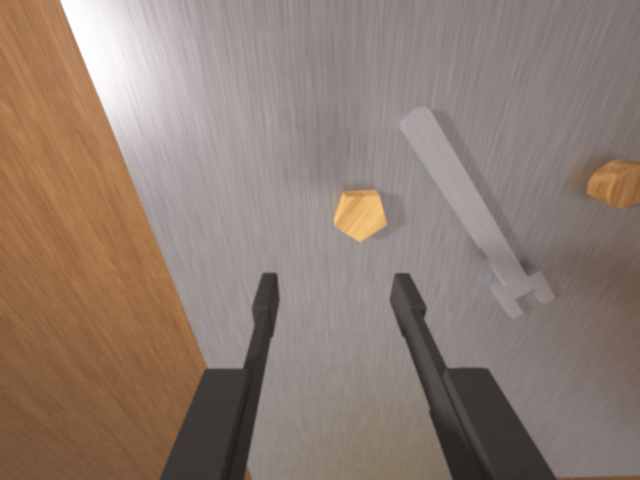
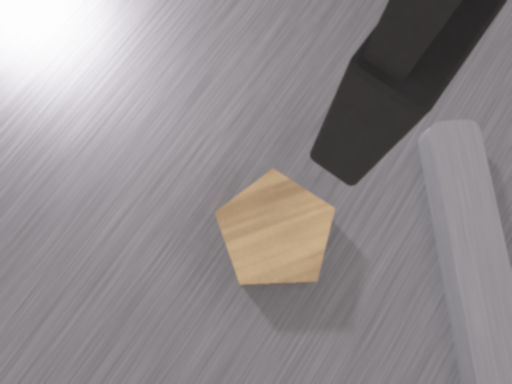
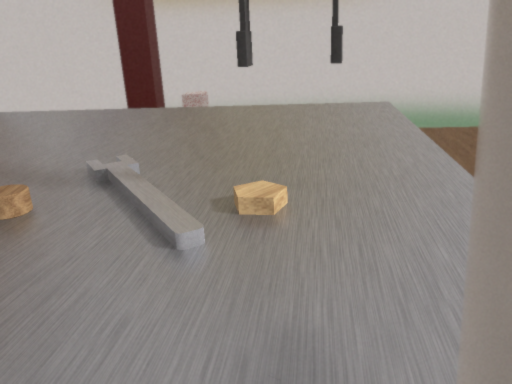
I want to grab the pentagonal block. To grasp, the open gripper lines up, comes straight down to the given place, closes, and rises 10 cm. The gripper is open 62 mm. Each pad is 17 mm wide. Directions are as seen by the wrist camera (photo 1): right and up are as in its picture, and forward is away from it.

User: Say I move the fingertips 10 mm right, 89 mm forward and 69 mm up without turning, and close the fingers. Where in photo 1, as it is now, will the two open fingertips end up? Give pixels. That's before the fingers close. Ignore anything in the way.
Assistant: (305, 192) and (375, 192)

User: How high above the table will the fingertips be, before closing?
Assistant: 9 mm

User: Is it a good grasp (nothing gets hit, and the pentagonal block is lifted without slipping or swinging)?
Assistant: No

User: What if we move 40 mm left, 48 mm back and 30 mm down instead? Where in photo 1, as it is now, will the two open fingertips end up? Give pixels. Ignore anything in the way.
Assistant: (148, 392) and (319, 392)

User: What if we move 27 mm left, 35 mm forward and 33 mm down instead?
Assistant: (246, 326) and (337, 326)

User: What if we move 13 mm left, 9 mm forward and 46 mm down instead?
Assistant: (258, 362) and (365, 362)

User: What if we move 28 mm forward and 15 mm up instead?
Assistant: (285, 257) and (379, 257)
